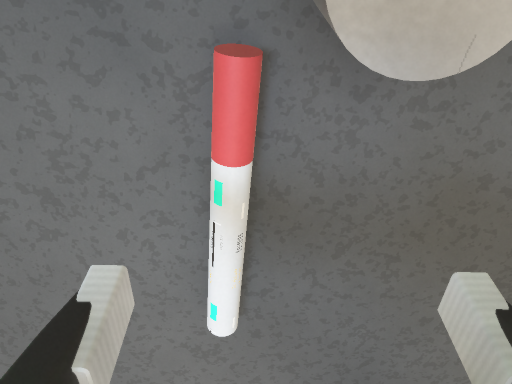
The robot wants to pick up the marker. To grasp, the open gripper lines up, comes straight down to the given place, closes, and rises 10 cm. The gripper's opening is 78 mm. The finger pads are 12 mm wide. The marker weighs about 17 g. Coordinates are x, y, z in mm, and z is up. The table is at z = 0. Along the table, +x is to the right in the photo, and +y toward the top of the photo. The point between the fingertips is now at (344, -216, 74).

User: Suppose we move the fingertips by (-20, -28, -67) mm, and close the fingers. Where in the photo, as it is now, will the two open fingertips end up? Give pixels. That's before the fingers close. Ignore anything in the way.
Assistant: (135, 212) and (318, 216)

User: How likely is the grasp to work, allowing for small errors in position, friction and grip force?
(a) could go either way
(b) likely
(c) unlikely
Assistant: b

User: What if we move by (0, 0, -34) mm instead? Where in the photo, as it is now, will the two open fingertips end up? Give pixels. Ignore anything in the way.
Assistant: (157, 205) and (401, 210)

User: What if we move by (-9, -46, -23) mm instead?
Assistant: (146, 326) and (362, 330)
